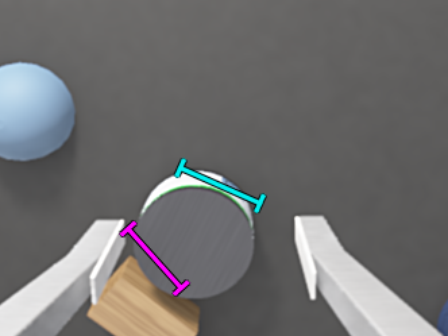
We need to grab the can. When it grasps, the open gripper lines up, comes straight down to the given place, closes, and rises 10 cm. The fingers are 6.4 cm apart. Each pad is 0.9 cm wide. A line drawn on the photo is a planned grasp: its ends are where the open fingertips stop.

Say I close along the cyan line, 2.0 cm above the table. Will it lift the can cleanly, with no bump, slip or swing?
No
